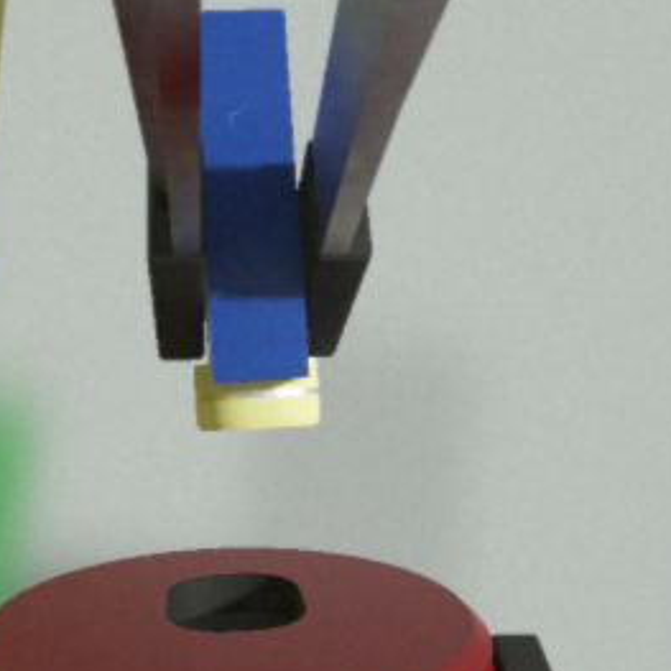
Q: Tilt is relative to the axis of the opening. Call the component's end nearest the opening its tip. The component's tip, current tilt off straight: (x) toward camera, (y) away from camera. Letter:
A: x
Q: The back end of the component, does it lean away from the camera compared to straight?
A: Yes
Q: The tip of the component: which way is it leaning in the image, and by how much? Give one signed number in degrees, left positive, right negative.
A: -2°
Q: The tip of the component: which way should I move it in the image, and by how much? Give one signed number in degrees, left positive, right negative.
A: 2°
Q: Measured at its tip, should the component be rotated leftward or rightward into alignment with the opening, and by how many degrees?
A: Leftward, 2°
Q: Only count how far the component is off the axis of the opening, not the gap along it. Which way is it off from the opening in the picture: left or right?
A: Right
